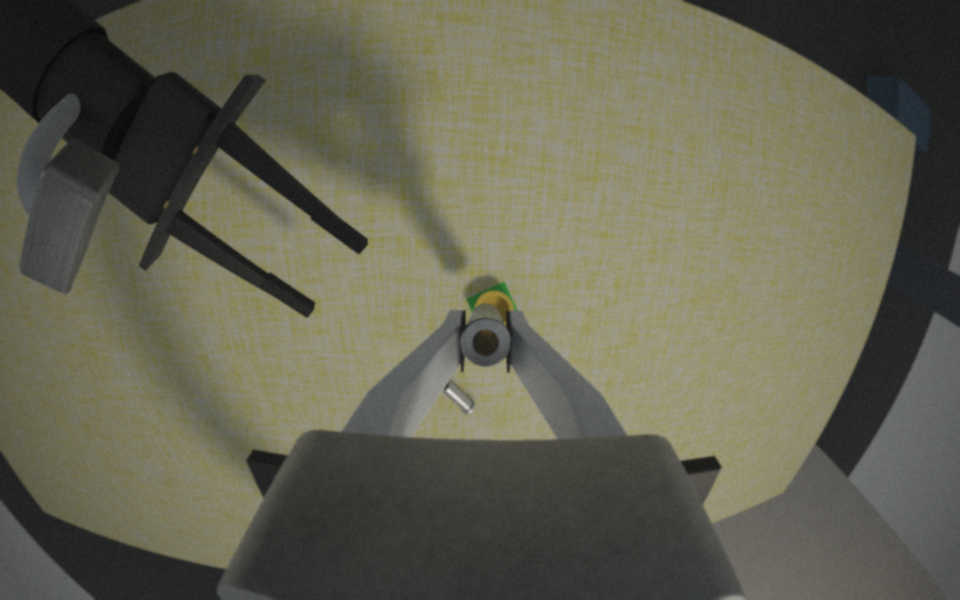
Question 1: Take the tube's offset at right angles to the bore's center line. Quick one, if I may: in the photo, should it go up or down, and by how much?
Up, 1.8 mm
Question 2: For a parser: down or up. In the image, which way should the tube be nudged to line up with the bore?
up
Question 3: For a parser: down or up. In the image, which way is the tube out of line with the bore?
down
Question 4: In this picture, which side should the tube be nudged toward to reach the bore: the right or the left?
It should be nudged toward the right.
